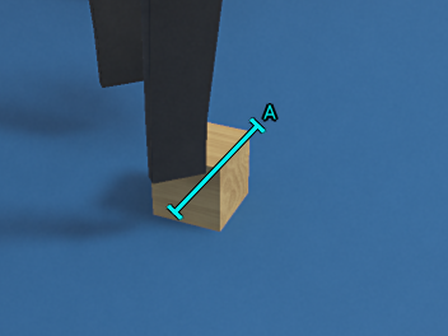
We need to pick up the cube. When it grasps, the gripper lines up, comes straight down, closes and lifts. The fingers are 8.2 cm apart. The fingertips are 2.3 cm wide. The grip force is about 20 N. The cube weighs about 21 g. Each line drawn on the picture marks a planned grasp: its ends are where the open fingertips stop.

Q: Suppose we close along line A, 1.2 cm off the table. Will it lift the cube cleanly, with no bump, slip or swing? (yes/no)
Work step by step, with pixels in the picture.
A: Open fingertips: (174, 212) and (257, 125)
Way in: clear.
The fingers overlap it by 2.1 cm from their tips.
Width at the pads: 3.2 cm
Once gripped, the pads press on it head-on.
Weight: about 21 g
Center of mass: (200, 173), 0.1 cm horizontally from the middle of where it's gripped
The pads can hold that.
Answer: yes
